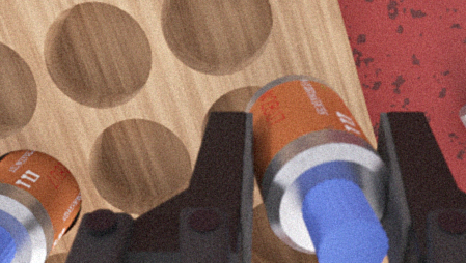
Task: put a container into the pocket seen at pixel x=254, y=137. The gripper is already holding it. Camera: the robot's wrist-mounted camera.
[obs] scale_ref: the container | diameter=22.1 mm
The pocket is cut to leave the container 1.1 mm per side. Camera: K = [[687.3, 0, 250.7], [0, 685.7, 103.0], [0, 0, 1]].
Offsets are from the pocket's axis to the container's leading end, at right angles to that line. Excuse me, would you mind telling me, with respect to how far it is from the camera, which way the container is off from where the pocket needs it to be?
Too near the camera
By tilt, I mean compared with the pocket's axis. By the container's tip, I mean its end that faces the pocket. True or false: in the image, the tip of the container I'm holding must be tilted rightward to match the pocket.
True
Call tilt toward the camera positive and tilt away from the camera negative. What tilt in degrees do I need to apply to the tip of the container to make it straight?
-6°
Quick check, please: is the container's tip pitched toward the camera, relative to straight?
Yes
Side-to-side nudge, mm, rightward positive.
-8 mm
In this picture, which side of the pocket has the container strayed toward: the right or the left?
It has strayed toward the right.
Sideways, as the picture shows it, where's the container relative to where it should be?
Too far right
